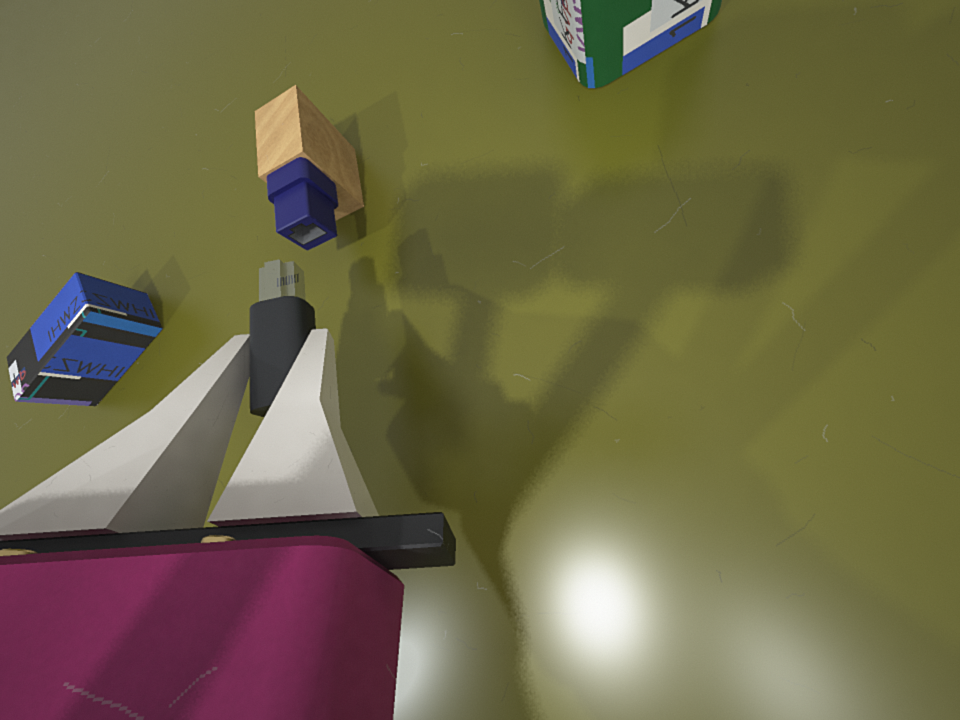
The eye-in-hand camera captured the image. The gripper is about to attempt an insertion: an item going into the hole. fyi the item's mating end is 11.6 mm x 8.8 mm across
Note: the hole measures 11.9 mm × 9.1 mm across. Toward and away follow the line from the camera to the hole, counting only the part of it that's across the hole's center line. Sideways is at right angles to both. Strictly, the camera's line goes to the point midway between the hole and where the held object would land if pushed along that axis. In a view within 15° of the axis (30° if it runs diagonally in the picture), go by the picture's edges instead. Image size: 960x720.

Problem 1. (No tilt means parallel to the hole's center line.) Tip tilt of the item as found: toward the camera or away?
As found, the tip is tilted 2° away from the camera.

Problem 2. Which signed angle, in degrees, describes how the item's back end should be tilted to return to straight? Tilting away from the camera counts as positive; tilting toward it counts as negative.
+2°

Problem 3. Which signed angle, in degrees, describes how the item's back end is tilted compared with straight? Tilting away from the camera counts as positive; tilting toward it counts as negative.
-2°

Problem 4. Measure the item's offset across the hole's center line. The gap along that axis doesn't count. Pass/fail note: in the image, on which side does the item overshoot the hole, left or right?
Left

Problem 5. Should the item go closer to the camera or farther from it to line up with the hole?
Farther

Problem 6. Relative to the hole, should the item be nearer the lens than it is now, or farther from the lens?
Farther

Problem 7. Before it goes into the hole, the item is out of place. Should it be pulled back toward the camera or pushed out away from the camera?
Pushed out

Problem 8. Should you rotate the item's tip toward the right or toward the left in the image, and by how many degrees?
Toward the left, 2°

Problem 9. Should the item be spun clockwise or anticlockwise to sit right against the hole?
anticlockwise

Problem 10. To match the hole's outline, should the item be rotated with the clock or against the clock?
against

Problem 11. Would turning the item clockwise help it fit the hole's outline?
No.
